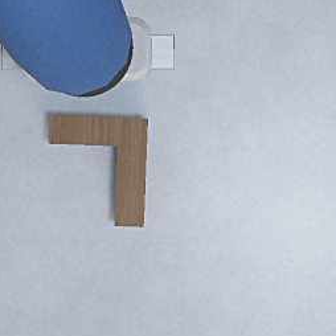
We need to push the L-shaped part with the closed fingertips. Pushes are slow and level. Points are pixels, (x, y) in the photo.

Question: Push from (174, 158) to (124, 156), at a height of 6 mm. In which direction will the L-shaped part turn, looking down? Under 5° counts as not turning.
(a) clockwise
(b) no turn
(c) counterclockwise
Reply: b
